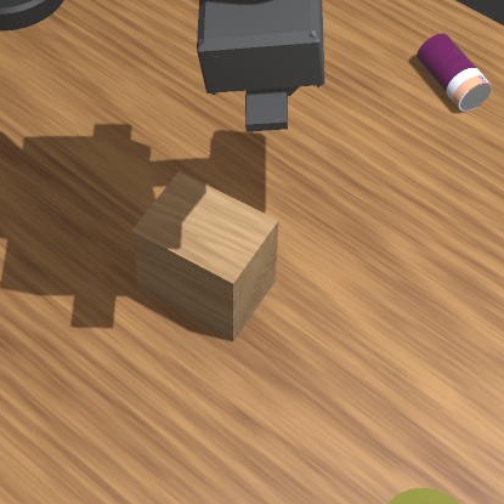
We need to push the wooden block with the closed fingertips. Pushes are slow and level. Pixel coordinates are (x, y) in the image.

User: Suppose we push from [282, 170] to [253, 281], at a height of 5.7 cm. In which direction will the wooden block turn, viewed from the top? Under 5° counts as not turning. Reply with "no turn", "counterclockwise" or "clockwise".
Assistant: clockwise

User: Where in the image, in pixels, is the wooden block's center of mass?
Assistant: [206, 256]

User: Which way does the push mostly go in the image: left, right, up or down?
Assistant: down
